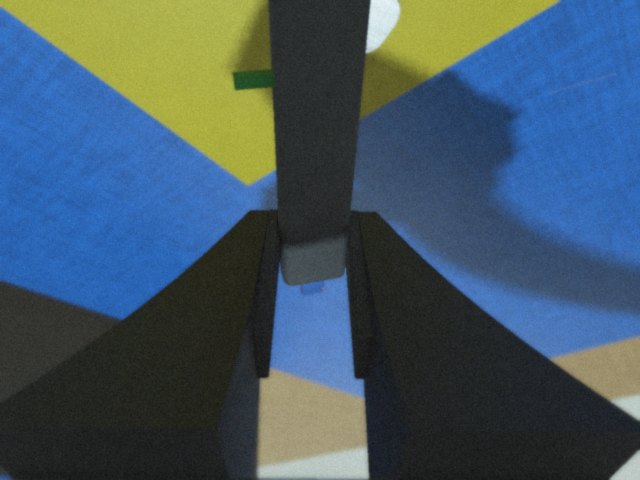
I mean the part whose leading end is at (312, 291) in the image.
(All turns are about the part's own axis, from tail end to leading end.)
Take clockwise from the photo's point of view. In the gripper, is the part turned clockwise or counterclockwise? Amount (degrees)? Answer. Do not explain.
Counterclockwise, 14 deg
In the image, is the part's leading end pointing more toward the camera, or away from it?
Away
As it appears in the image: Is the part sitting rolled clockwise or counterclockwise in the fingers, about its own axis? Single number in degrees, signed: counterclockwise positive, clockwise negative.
14
